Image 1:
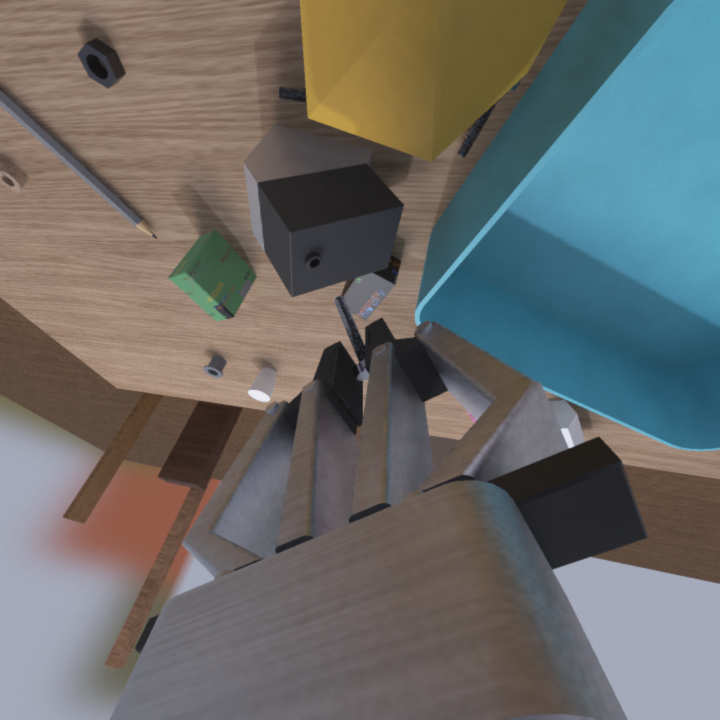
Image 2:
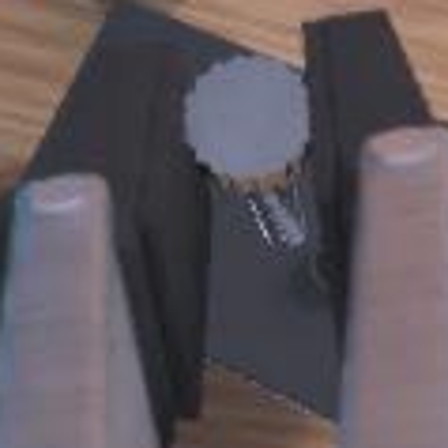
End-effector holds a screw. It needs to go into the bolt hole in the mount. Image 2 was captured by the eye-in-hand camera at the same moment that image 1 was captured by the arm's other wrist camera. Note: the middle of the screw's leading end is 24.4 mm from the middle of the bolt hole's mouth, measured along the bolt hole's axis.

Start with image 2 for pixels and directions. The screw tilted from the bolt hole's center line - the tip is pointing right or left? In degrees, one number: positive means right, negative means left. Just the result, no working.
-10
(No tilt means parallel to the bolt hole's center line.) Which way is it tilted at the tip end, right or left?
left
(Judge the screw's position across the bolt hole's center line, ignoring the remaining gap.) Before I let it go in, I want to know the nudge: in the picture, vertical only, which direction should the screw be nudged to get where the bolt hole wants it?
Up
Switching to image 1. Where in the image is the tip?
[339, 298]
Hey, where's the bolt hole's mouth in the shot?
[314, 263]
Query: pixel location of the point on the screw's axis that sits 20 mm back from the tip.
[355, 338]
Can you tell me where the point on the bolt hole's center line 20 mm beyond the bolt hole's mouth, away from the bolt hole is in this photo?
[335, 293]
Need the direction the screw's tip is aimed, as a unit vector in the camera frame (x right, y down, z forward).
[-0.36, -0.86, 0.37]
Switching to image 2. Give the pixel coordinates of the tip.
[285, 229]
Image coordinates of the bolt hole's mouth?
[335, 263]
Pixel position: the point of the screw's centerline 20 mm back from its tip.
[266, 173]
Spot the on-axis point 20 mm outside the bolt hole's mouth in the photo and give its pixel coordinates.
[296, 225]
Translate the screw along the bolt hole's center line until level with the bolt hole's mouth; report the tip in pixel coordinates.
[334, 274]
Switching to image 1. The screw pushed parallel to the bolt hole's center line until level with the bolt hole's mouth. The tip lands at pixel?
[313, 261]
